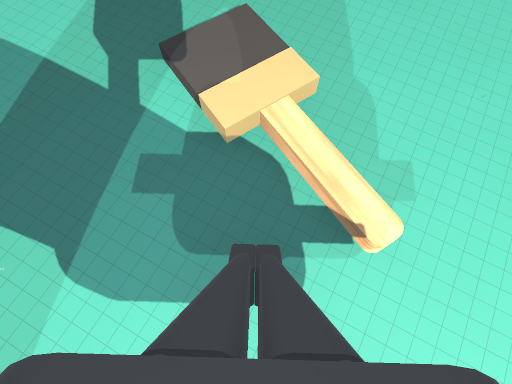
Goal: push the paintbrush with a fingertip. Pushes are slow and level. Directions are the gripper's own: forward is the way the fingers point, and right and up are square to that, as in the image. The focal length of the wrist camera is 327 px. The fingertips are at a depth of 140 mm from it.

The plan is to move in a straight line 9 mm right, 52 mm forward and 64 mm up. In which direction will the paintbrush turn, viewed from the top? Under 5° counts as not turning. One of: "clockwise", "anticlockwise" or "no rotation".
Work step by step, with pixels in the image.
The push goes from (255, 262) to (276, 107).
In the image, it goes mostly up.
The center of mass is at (263, 98).
The push's line passes right of the center of mass.
Pushing up, right of the center of mass, turns it counterclockwise.
Answer: anticlockwise
